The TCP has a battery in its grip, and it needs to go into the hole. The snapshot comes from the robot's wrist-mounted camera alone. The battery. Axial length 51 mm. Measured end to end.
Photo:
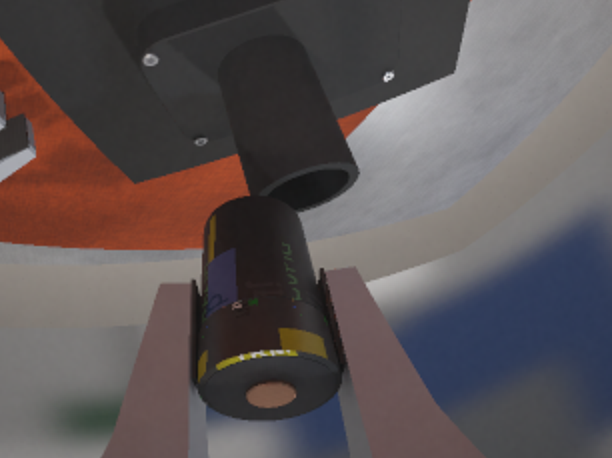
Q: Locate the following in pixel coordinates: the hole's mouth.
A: [307, 191]
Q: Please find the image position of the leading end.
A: [253, 234]
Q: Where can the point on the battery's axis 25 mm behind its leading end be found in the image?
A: [260, 300]
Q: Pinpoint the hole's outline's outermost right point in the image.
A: [349, 177]
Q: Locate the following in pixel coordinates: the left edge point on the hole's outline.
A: [264, 204]
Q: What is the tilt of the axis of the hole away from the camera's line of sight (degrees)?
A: 69
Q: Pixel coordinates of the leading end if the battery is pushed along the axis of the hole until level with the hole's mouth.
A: [242, 195]
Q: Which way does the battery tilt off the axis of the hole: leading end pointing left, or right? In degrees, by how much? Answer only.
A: 4° right
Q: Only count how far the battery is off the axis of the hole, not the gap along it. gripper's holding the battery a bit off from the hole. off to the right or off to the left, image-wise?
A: to the left
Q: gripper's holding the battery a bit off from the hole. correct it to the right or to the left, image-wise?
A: to the right
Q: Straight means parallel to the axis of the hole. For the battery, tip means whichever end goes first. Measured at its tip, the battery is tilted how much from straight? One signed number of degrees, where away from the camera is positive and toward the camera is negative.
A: +34°
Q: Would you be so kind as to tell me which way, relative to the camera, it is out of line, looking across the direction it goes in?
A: Toward the camera
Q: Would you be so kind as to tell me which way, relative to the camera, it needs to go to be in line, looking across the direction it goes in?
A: Away from the camera
